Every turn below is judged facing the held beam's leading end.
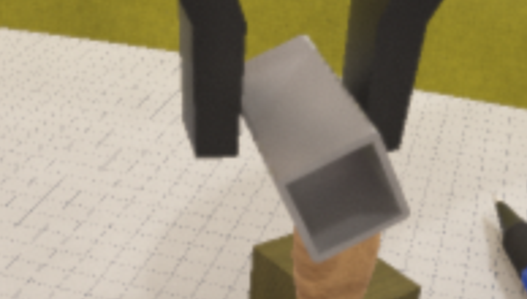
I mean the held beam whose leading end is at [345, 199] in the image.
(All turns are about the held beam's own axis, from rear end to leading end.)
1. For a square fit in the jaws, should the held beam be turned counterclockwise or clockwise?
Clockwise

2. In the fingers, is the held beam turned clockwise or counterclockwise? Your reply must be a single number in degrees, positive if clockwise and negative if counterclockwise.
-28
